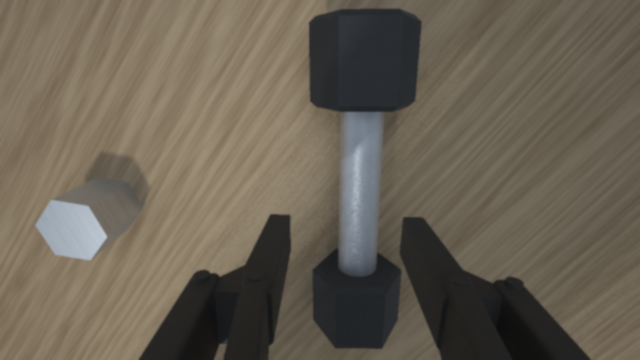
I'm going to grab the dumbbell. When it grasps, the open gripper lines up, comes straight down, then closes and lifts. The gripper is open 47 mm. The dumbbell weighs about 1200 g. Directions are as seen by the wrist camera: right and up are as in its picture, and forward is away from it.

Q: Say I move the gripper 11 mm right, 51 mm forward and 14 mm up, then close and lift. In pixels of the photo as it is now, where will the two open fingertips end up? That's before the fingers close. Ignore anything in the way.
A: (317, 195) and (399, 196)

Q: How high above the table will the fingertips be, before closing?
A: 32 mm

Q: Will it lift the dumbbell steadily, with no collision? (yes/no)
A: no
